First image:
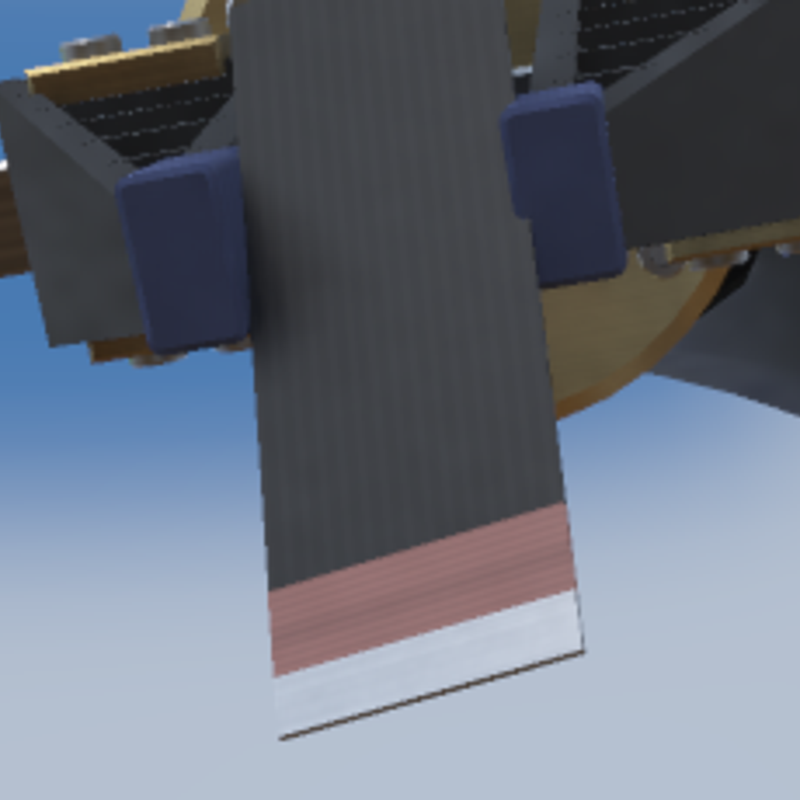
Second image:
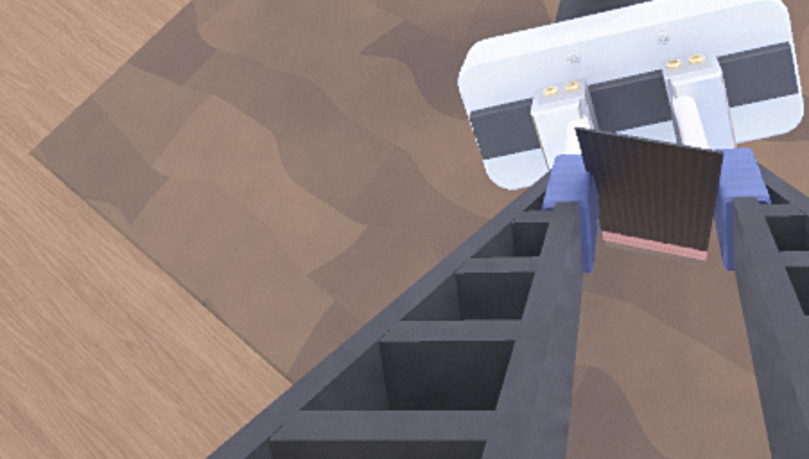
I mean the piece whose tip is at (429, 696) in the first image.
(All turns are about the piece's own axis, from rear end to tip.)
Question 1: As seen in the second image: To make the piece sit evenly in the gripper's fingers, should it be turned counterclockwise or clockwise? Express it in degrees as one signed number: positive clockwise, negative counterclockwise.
-13
